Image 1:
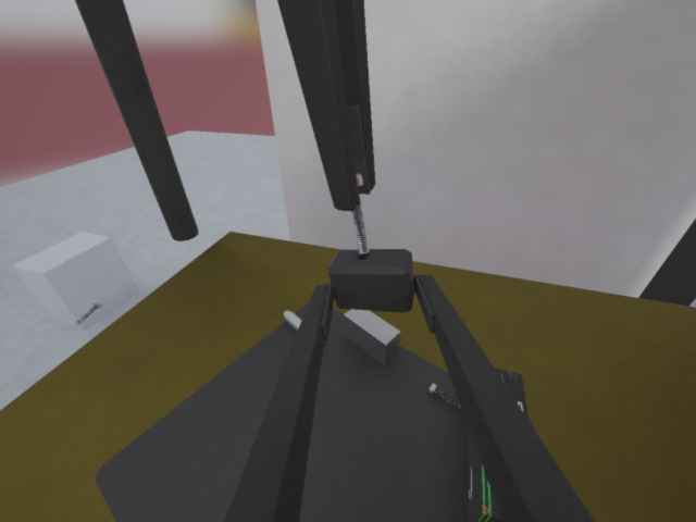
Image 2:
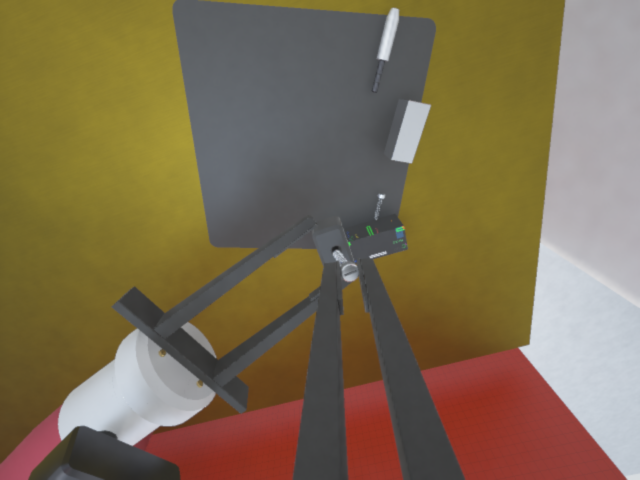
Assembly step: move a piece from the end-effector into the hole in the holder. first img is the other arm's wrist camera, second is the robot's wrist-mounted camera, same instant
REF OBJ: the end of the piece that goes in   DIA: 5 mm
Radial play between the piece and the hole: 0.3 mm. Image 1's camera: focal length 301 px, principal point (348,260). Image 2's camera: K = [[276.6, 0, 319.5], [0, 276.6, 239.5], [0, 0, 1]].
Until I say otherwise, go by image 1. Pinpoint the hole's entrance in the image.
(362,255)
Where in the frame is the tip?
(364,252)
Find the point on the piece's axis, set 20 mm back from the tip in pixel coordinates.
(356,211)
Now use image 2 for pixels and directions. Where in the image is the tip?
(336,253)
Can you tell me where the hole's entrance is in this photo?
(336,250)
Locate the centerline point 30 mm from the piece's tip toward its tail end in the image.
(347,269)
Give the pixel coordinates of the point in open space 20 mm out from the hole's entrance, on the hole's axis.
(338,263)
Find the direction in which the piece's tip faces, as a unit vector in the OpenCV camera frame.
[-0.13, -0.23, 0.96]
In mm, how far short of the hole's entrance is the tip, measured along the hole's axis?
2 mm
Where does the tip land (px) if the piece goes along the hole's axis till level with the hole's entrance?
(336,252)
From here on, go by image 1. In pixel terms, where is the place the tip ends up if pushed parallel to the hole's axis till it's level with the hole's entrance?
(364,256)
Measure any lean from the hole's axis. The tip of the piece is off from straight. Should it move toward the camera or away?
away
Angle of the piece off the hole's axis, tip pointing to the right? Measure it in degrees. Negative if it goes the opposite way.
0
